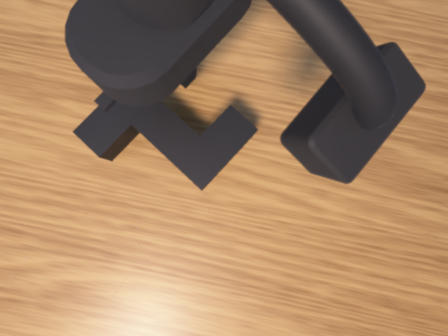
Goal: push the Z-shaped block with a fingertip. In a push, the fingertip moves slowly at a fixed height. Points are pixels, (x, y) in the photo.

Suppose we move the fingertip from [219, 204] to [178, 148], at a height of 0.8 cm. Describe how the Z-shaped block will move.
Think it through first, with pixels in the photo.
In the photo, it goes mostly up.
The center of mass is at [168, 134].
The push's line passes through the center of mass.
Pushing up, through the center of mass, slides it with almost no turn.
Answer: It slides along with almost no turn.
